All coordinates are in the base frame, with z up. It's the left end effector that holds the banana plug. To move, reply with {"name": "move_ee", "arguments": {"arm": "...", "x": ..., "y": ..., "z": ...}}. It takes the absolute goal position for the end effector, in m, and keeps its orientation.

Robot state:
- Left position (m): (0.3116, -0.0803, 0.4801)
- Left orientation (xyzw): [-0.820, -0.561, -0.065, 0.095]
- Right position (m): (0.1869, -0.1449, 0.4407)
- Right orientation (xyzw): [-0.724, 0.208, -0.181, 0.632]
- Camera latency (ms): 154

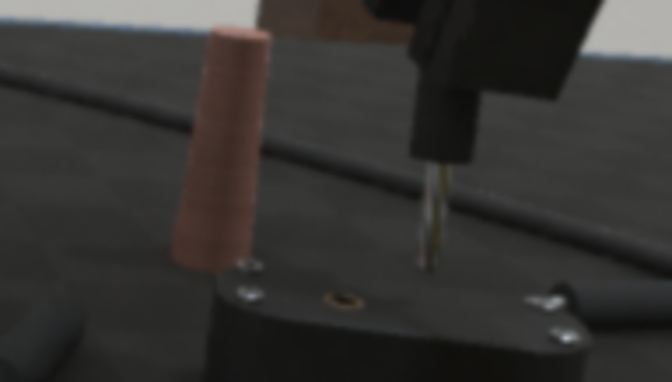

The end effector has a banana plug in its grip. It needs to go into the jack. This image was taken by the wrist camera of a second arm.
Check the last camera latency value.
154 ms
